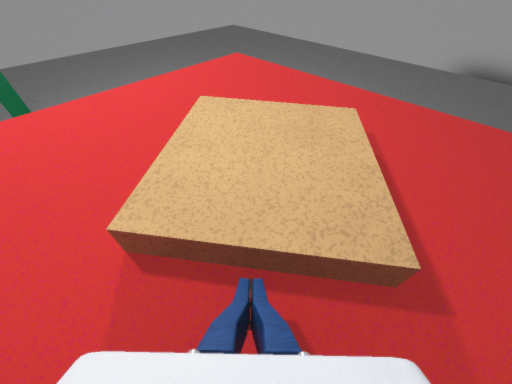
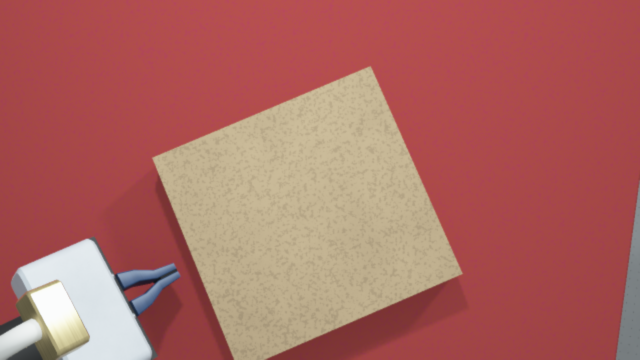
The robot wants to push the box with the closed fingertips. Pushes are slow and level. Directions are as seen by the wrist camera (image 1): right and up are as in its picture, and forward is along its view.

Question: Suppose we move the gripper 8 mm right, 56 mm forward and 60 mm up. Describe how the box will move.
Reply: It slides along with almost no turn.

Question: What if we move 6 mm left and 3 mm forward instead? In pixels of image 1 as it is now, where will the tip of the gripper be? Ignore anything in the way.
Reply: [239, 290]
